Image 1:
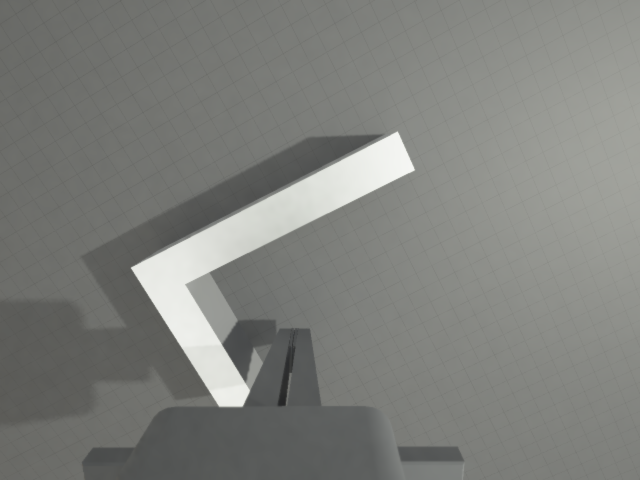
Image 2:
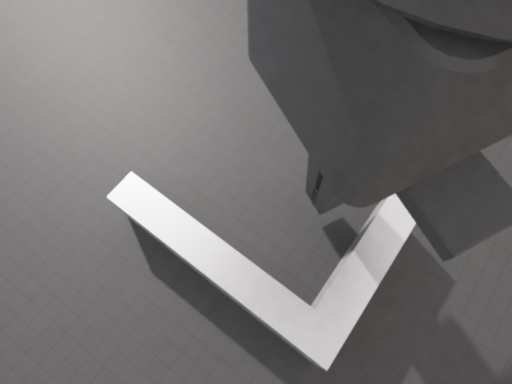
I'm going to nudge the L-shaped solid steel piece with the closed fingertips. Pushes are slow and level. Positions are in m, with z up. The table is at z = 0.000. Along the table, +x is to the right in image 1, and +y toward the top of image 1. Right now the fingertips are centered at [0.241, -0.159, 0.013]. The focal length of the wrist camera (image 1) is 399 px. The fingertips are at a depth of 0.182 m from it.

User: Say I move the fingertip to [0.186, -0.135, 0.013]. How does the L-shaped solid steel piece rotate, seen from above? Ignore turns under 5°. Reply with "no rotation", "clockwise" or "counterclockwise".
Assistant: clockwise
